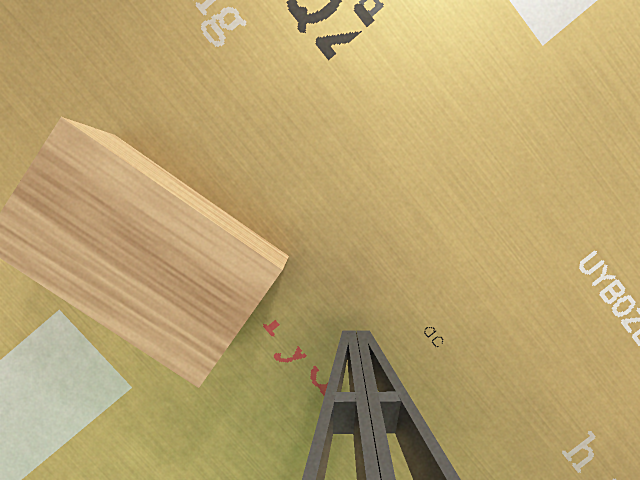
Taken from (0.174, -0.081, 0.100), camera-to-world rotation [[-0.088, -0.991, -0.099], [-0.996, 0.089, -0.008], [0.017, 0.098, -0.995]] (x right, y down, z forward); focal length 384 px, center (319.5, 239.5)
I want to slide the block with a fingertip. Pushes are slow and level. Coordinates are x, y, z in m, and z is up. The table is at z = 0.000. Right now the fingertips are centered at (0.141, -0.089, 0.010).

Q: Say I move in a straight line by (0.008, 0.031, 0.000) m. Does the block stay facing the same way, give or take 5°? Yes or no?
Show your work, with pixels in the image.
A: The push goes from (355, 337) to (221, 316).
In the image, it goes mostly left.
The center of mass is at (153, 251).
The push's line passes below the center of mass.
Pushing left, below the center of mass, turns it clockwise.
Answer: No
